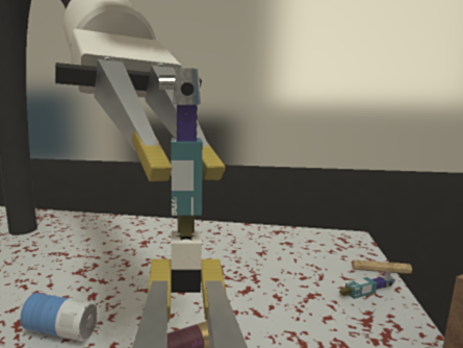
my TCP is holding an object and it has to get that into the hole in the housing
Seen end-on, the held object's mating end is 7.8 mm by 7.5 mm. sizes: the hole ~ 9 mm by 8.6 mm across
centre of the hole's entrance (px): (185, 236)
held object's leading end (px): (186, 233)
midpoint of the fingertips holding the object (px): (188, 173)
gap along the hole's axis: 1.5 mm
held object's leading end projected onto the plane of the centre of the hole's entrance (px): (185, 236)
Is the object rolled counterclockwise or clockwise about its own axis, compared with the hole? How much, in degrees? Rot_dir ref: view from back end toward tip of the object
Can't tell exactly from this view: probably between 23.0° clockwise and 5.0° counterclockwise. I'd look again from closer, or from another side.
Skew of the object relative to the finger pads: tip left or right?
right
